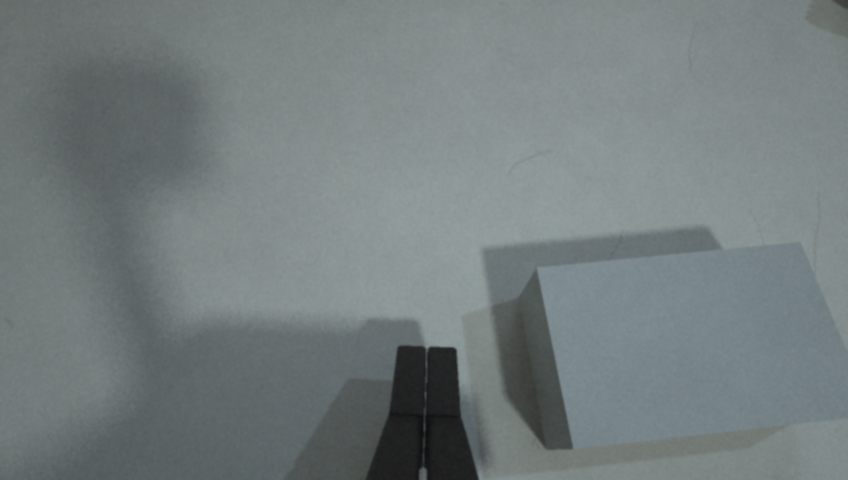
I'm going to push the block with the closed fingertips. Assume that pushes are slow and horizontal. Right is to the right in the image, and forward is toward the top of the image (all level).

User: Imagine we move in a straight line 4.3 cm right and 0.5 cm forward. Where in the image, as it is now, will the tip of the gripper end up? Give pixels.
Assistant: (576, 354)

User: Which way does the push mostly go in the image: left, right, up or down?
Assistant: right

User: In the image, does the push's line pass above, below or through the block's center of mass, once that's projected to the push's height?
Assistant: Through it

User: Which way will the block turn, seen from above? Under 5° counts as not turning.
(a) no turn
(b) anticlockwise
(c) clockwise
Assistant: a
